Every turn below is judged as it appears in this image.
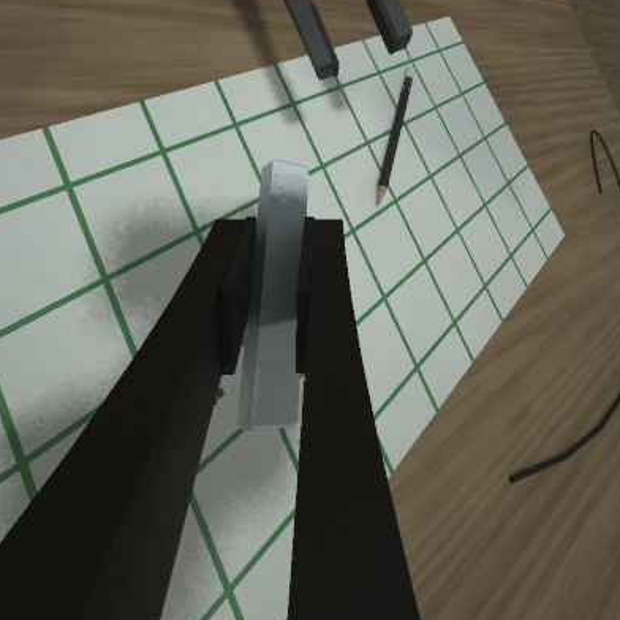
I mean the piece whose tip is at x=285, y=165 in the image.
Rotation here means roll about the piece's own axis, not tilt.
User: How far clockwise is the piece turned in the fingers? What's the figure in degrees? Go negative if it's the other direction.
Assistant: 31.3

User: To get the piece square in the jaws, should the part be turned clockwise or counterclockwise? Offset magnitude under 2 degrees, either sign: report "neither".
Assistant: counterclockwise
